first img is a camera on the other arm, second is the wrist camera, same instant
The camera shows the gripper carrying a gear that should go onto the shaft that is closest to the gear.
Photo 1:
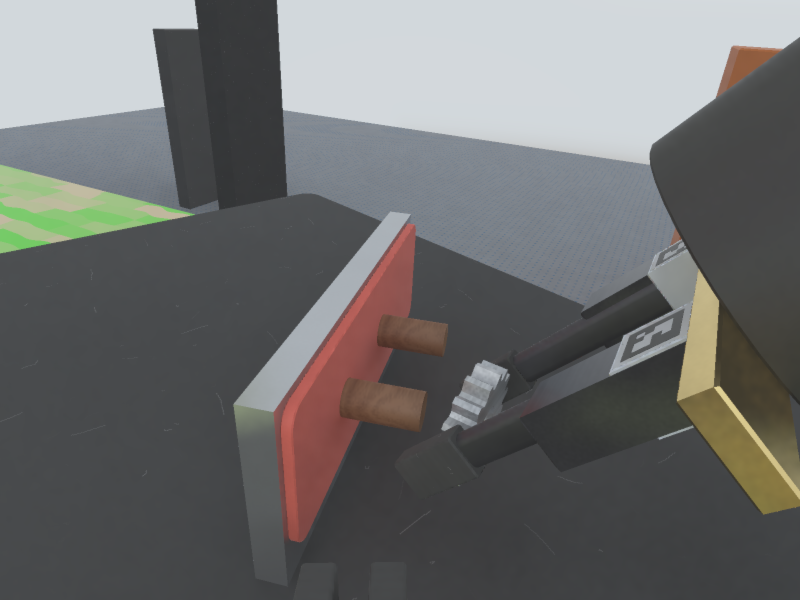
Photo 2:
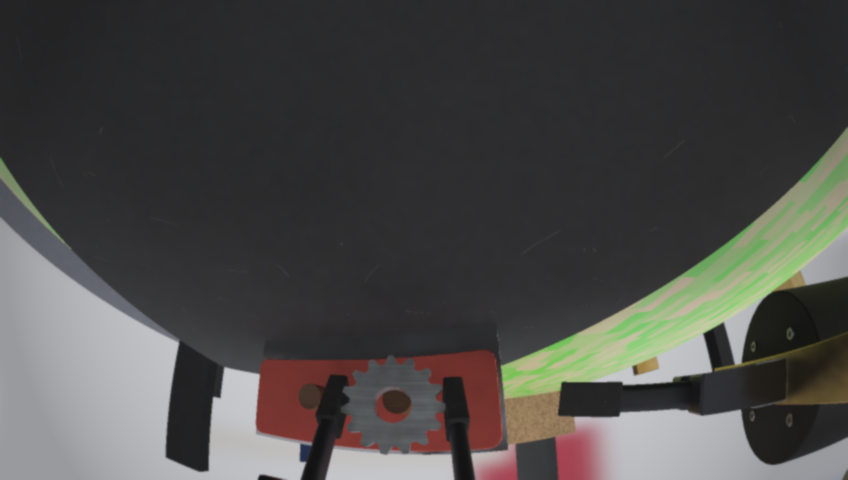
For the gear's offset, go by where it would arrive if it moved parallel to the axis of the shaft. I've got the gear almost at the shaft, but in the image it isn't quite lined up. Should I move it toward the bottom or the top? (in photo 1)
bottom

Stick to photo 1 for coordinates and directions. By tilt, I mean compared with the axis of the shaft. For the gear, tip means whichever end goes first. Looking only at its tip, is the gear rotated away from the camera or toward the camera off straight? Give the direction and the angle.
Away from the camera, 9.9°

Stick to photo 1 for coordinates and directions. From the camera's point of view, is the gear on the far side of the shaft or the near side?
The near side

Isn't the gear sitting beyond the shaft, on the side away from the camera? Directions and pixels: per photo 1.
No

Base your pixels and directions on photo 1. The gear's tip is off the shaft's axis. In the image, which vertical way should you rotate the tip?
Down

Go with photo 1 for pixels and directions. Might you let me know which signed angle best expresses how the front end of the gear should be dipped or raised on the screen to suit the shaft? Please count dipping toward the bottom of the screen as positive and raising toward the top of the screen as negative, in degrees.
+13.9°

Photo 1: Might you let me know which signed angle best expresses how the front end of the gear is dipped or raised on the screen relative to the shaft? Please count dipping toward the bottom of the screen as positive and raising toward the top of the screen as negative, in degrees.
-13.9°
